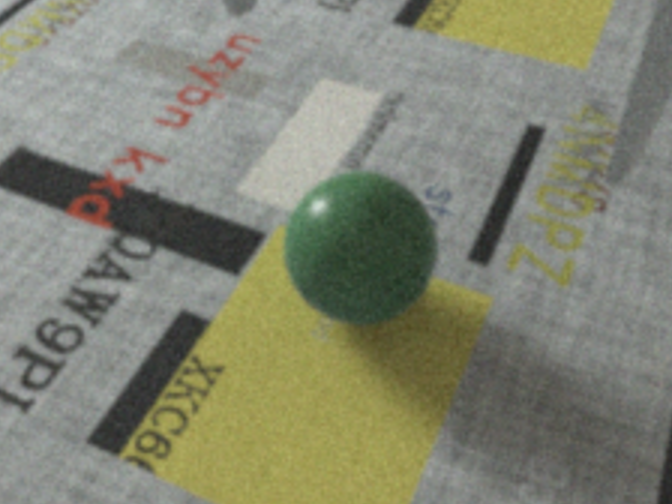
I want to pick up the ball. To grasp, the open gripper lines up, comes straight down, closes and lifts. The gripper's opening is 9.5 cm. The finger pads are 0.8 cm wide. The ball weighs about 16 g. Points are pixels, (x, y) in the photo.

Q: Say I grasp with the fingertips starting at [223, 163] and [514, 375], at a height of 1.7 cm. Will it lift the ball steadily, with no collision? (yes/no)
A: yes
